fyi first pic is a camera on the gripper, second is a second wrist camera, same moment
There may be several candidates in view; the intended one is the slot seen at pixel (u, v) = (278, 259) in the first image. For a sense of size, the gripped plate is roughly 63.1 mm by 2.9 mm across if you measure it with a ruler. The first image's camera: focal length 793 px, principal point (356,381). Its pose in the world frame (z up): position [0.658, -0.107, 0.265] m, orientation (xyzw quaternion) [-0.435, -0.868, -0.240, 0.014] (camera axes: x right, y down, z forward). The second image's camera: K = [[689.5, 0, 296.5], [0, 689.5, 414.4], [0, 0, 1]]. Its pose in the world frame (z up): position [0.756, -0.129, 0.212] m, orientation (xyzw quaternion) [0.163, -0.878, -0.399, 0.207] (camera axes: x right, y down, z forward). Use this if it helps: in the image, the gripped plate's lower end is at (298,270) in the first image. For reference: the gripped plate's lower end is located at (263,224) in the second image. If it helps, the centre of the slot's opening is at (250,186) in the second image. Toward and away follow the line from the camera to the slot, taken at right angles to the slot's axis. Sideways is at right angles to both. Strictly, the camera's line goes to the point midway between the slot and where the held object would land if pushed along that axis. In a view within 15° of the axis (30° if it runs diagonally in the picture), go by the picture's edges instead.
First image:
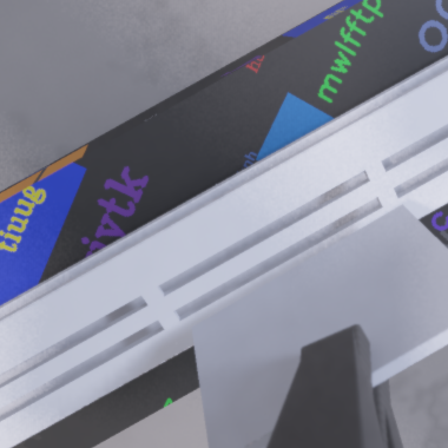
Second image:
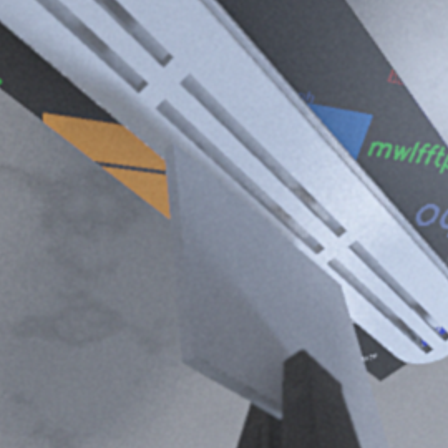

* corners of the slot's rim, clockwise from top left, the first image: (173,311), (377,196), (383,207), (179,321)
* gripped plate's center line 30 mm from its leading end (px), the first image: (321,317)
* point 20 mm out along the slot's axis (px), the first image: (290,280)
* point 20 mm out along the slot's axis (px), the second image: (266,233)
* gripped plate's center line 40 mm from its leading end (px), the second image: (286,339)
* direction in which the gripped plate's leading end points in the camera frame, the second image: [-0.16, -0.79, 0.59]
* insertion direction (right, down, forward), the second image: [-0.23, -0.77, 0.60]
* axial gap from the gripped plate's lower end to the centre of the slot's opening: 11.8 mm
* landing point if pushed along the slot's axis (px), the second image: (253,198)
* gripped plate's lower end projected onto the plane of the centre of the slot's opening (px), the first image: (291,258)
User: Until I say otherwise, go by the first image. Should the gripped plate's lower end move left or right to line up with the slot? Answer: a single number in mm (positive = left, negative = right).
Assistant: 3.2
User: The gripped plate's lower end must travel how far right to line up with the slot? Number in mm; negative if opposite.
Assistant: -3.2
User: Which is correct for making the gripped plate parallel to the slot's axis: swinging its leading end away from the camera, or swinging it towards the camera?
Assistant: away
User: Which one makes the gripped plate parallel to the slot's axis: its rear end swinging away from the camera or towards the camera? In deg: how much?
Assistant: towards, 4.0 degrees
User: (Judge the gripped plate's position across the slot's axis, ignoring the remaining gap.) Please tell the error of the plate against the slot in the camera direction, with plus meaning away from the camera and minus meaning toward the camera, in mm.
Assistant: +1.6 mm
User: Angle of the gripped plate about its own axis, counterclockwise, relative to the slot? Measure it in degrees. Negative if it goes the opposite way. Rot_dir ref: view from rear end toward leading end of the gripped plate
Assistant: 1.8
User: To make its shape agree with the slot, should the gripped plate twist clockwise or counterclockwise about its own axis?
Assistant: clockwise
